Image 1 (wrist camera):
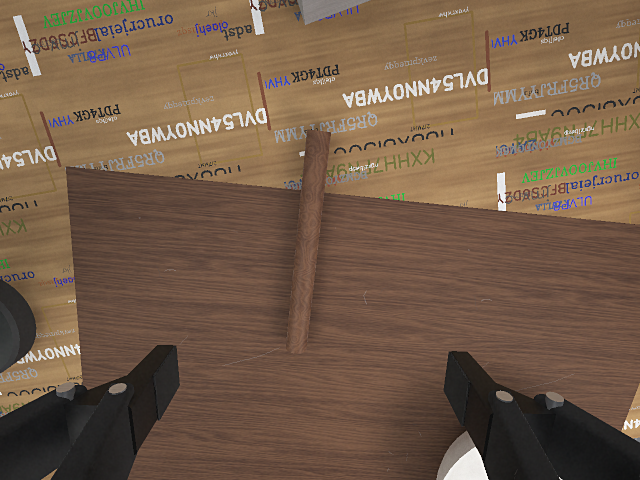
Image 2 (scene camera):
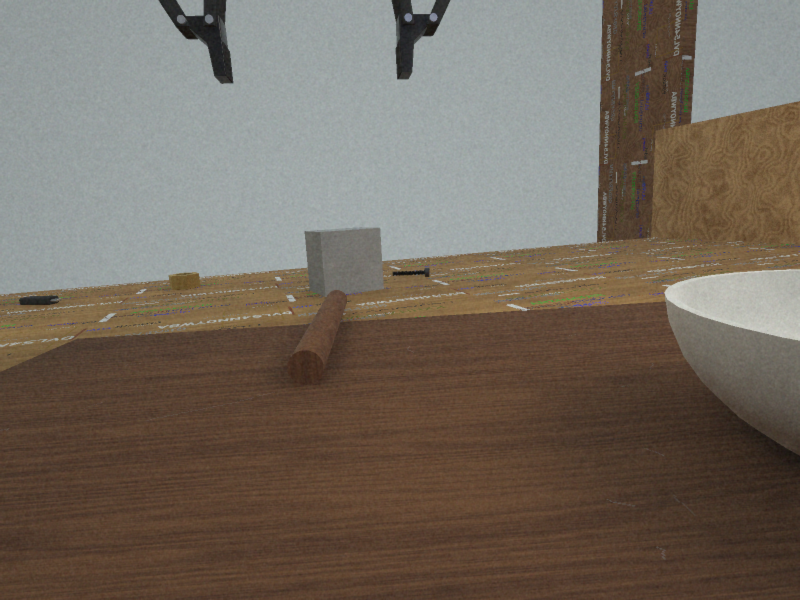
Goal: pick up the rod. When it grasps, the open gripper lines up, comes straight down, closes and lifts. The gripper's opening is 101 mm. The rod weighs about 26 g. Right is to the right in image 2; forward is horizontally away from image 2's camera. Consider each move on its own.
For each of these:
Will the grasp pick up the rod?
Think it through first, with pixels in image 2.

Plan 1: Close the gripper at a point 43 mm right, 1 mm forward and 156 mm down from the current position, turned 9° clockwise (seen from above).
Open fingertips: (325, 326) and (476, 319)
Their height above the table: 7 mm
Way in: a finger hits the rod at (325, 309).
Answer: No.

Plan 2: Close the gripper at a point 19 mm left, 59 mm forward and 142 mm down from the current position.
Open fingertips: (253, 297) and (383, 287)
Their height above the table: 22 mm
Way in: clear.
Between the pads: nothing. They close 4 mm short of it.
Answer: No.

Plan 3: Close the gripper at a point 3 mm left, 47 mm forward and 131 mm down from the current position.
Open fingertips: (269, 284) and (403, 274)
Their height above the table: 32 mm
Way in: clear.
Between the pads: nothing. They close 15 mm short of it.
Answer: No.
